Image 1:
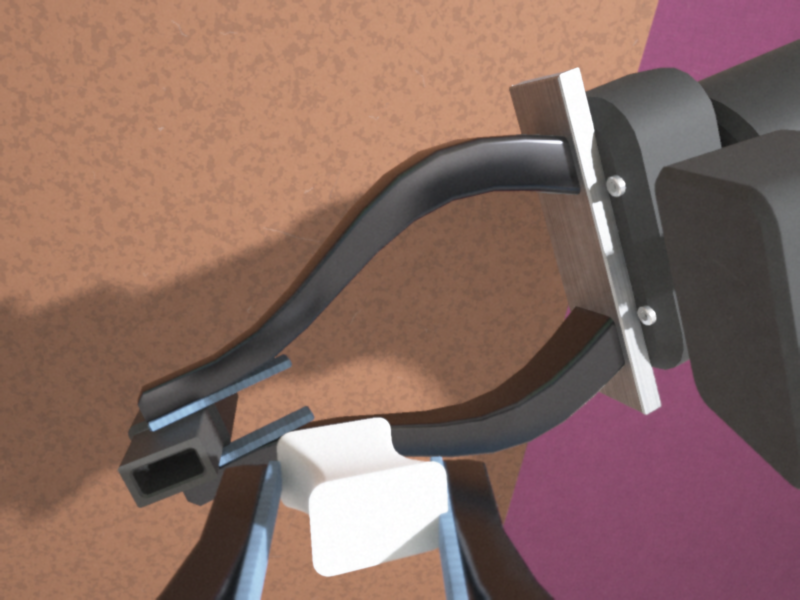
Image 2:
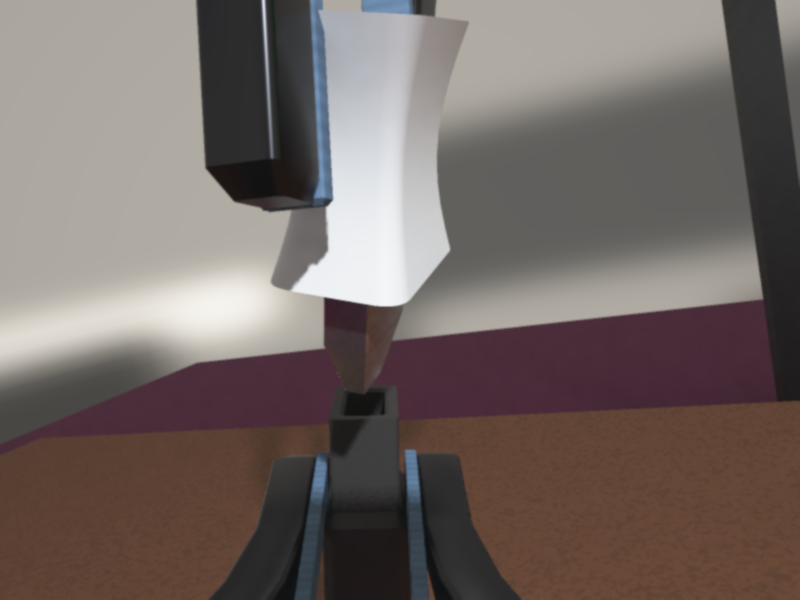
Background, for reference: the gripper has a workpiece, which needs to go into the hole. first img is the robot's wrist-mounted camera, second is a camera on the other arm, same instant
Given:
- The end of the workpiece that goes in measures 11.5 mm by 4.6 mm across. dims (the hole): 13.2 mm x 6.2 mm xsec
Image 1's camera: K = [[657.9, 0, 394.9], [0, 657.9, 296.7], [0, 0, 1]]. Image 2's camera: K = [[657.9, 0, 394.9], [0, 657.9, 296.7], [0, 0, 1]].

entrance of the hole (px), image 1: x=168, y=472
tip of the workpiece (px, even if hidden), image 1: x=317, y=438
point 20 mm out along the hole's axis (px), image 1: x=148, y=532
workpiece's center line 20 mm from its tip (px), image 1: x=348, y=477
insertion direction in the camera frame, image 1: [-0.16, -0.25, 0.95]
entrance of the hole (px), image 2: x=365, y=401
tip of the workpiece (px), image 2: x=363, y=380
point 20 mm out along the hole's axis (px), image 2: x=362, y=273
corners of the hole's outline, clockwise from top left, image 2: x=347, y=389, x=384, y=388, x=385, y=414, x=342, y=415
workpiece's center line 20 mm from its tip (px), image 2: x=370, y=194
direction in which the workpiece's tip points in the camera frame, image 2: [-0.05, 0.92, 0.38]
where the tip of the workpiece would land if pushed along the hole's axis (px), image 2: x=366, y=489
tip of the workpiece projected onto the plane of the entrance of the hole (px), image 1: x=314, y=411

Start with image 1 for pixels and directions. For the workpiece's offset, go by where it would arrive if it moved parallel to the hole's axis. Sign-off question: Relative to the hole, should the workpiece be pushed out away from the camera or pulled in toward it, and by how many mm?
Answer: Out away from the camera, 16.4 mm

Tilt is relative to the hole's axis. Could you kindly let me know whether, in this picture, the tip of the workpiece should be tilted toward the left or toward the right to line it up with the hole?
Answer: The tip should be tilted toward the right.

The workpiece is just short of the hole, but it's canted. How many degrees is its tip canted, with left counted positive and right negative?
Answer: +10°

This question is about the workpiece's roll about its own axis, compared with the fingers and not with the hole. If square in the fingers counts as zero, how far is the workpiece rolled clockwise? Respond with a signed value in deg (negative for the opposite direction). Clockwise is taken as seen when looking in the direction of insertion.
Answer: -2

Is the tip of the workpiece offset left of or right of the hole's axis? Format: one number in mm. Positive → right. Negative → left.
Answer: 27.1

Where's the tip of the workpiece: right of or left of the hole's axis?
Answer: right

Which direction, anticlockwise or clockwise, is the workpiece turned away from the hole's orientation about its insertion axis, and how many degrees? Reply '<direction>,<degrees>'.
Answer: clockwise,19

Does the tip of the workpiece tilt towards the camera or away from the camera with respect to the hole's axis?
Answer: away
